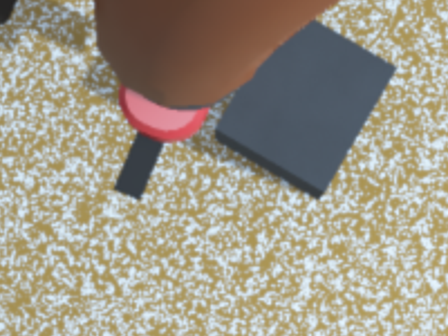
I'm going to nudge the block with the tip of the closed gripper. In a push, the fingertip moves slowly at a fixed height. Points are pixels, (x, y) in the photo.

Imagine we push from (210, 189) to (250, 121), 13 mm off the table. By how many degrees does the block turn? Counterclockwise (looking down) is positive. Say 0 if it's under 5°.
-13
